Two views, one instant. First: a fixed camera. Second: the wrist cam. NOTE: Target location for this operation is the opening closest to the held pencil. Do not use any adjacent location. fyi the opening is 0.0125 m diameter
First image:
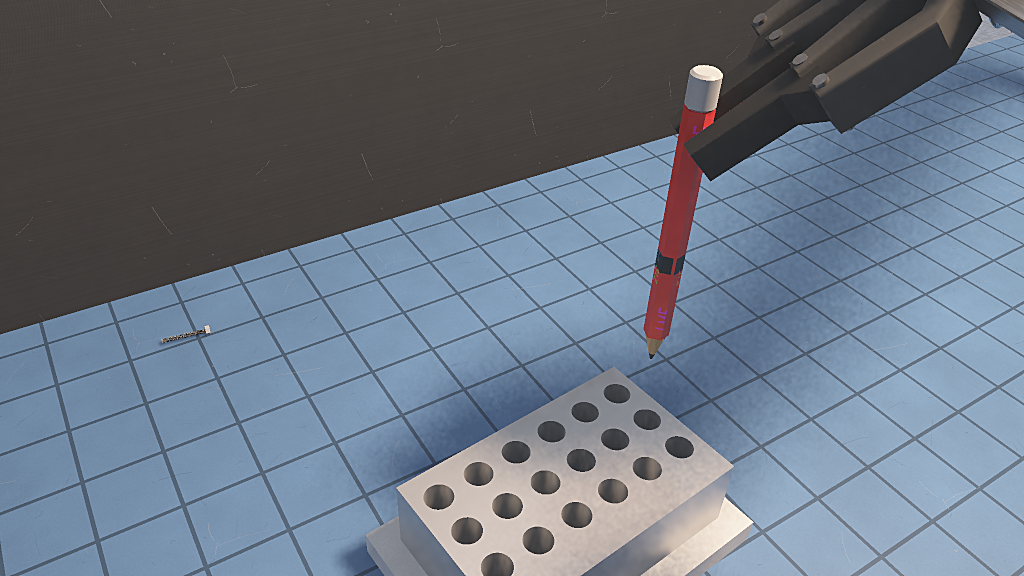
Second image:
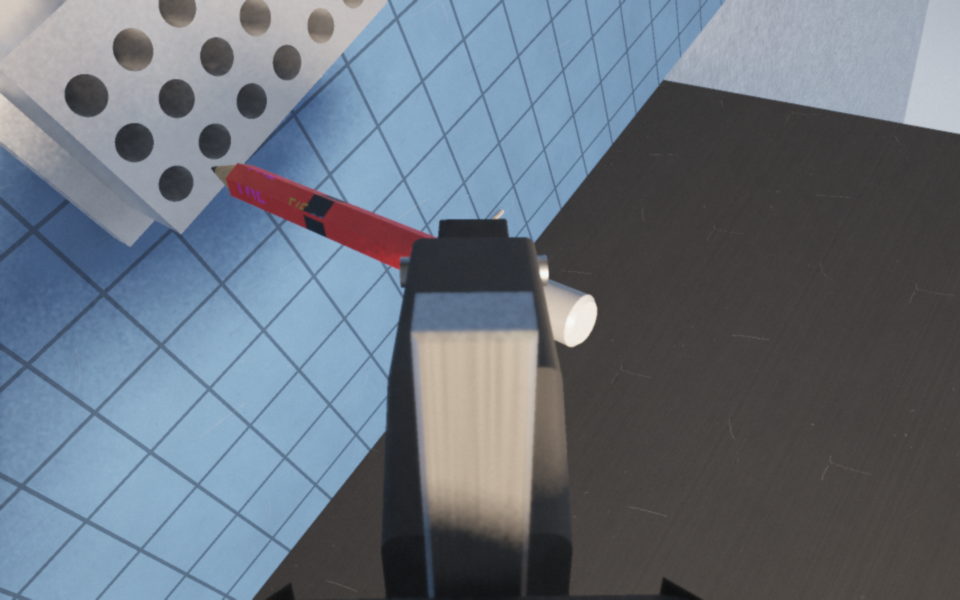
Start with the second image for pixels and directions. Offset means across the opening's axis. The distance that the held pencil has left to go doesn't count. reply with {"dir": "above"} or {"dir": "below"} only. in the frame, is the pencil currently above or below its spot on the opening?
{"dir": "above"}
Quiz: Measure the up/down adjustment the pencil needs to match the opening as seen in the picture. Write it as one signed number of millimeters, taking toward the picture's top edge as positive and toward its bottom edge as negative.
-2 mm
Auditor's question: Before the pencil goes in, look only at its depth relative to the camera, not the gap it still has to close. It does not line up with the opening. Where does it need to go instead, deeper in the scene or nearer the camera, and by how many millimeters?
Nearer the camera, 3 mm
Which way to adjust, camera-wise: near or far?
Near.
